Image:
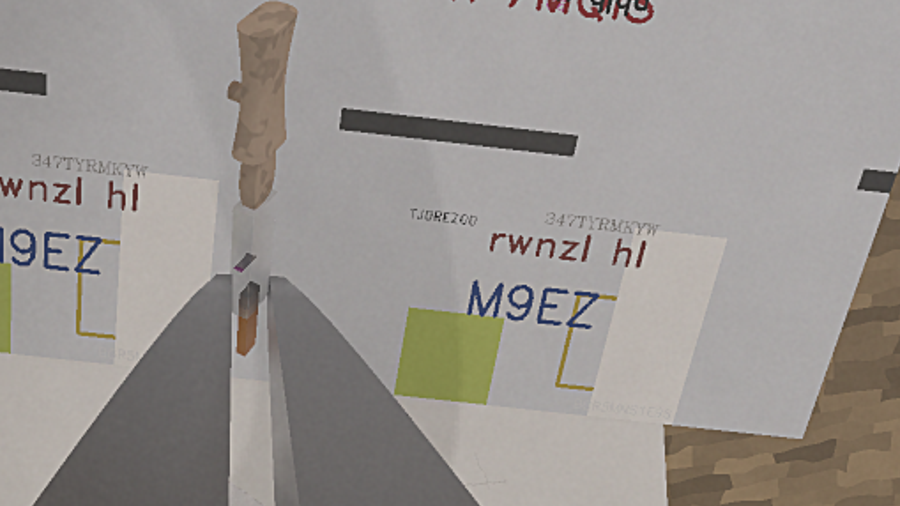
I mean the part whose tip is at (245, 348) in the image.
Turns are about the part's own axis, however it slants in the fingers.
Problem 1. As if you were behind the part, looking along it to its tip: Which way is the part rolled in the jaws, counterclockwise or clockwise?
Clockwise
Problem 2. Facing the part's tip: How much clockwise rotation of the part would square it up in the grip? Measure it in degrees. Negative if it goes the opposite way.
30
